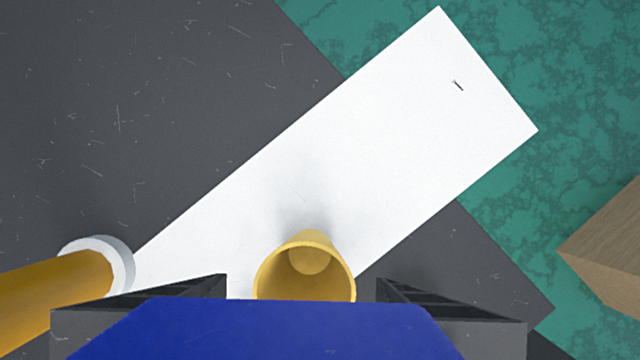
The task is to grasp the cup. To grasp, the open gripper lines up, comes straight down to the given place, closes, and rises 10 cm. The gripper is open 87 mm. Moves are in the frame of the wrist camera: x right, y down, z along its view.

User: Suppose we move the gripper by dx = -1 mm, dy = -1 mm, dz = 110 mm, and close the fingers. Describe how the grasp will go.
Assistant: It's held firmly, and lifts cleanly.

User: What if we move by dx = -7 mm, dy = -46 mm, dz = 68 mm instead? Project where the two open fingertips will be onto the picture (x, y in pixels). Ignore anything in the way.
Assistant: (248, 198) and (349, 200)

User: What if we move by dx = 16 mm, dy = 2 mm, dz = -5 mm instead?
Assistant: (252, 293) and (405, 297)

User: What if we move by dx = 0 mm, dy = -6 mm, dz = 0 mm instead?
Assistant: (227, 275) and (375, 279)
